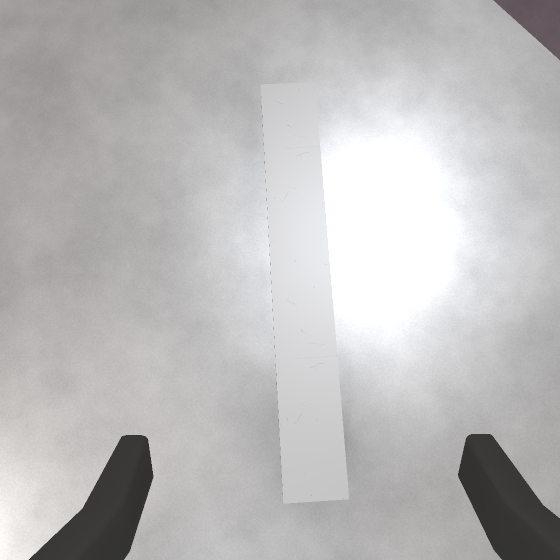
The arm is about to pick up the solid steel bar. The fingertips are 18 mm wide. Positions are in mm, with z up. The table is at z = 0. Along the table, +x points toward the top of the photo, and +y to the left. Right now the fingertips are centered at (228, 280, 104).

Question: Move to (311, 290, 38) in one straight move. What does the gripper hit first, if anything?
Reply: Nothing
